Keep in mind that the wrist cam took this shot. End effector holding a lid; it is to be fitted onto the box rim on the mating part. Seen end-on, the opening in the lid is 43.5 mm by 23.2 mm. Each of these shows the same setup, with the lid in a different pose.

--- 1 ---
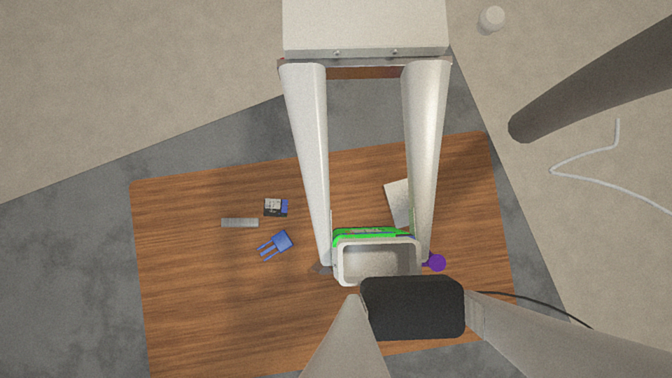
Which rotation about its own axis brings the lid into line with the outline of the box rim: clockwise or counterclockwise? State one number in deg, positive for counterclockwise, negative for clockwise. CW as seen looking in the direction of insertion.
0
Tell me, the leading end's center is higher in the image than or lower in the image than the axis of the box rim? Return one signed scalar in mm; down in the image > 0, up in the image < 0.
18.9
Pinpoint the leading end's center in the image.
(406, 301)
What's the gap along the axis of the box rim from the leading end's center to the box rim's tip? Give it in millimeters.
Can't tell exactly from nearly end-on: about 0 to 10 mm. A look from the side would settle it.

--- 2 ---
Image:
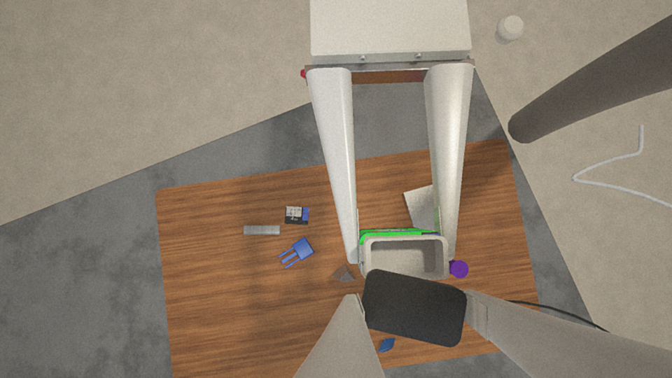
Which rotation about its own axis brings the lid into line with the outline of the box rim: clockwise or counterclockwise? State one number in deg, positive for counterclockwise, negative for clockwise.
14
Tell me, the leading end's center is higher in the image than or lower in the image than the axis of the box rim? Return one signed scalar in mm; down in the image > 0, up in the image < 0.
21.1
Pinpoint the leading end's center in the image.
(408, 303)
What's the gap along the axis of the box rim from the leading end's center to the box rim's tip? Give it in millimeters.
Can't tell exactly from nearly end-on: about 0 to 12 mm. A look from the side would settle it.

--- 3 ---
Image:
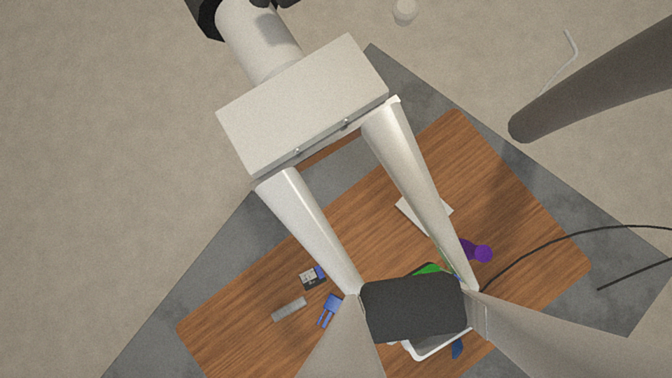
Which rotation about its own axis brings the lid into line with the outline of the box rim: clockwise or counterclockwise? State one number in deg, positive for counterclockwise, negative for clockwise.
22
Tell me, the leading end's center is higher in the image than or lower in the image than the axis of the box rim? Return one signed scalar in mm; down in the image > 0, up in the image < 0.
-9.8
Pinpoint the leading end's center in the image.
(409, 303)
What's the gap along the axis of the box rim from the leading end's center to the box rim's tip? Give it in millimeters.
3.0 mm

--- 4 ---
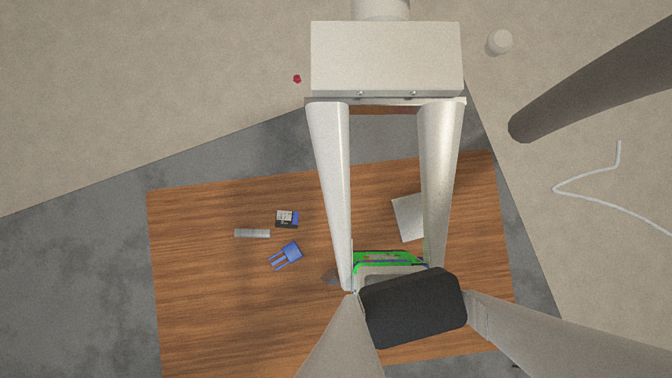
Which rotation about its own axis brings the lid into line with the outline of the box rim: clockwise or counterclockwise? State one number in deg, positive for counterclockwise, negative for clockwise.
-14
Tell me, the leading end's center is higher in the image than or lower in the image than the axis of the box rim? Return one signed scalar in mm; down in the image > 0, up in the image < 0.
0.0
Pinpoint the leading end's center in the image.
(406, 301)
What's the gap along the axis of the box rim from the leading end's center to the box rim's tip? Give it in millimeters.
22.0 mm
